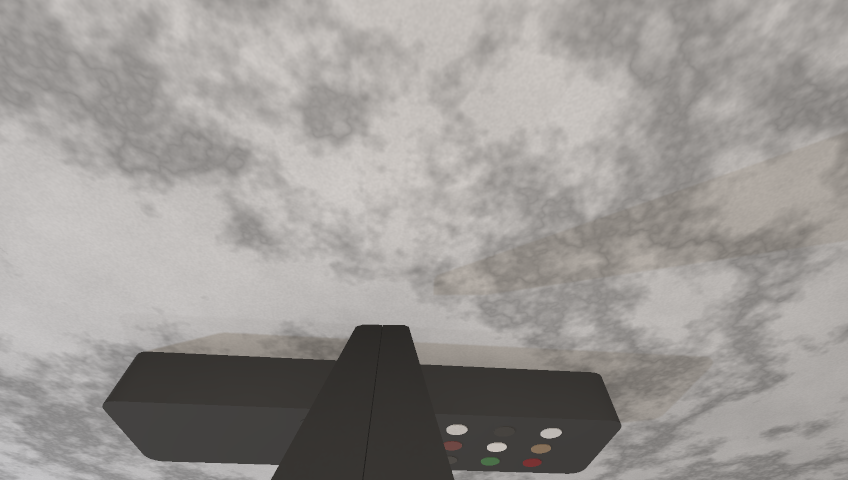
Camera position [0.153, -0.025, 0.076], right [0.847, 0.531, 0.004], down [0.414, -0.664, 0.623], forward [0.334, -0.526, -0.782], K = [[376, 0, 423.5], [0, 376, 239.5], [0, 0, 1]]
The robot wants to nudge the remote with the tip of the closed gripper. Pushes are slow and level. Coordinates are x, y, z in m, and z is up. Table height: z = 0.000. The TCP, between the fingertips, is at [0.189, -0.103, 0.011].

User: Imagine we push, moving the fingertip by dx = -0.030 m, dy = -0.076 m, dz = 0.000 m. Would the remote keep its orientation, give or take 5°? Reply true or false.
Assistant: false

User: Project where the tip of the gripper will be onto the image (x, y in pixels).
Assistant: [207, 418]

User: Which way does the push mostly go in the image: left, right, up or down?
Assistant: left
